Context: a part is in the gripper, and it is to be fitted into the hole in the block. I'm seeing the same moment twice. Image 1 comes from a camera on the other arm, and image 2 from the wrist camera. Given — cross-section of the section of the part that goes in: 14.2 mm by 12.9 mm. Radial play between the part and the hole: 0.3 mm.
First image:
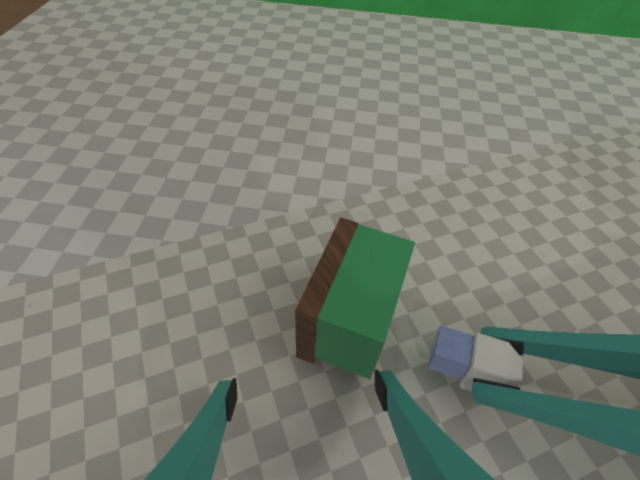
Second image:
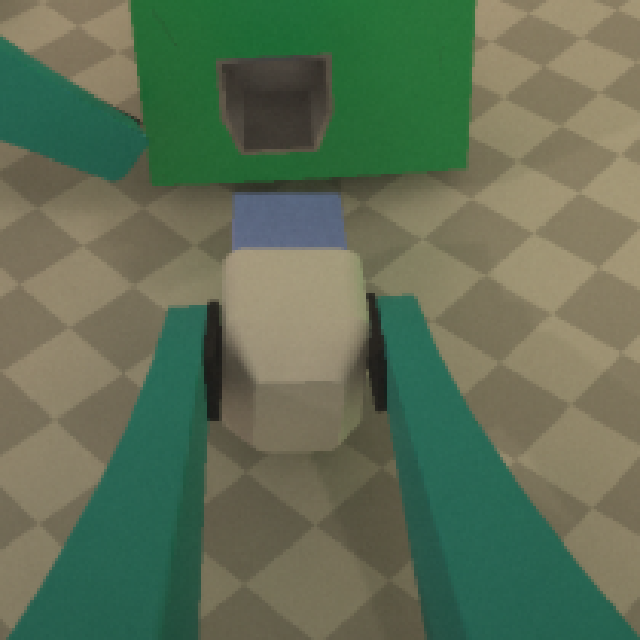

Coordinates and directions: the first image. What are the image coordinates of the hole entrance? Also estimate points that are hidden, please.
(388, 324)
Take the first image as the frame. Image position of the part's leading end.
(433, 348)
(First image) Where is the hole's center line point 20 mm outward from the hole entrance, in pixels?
(440, 343)
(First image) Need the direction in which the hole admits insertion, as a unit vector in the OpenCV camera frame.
[-0.93, -0.31, 0.20]
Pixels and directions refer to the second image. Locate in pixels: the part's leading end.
(283, 237)
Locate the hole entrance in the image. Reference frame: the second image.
(276, 106)
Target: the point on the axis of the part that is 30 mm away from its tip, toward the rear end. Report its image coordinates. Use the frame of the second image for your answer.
(298, 415)
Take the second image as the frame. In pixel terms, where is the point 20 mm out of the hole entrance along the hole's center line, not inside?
(282, 207)
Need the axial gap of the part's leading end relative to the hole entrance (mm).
18.8 mm
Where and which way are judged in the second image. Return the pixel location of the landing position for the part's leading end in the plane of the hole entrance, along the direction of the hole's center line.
(278, 142)
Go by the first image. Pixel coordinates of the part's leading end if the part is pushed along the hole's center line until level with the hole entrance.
(385, 331)
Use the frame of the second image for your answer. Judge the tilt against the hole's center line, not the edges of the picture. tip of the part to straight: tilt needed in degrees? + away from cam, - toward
-3°
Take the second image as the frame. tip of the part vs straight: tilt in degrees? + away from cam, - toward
+3°
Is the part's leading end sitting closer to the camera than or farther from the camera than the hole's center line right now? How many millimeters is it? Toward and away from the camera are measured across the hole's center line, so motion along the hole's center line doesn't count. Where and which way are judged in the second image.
farther, 6.2 mm
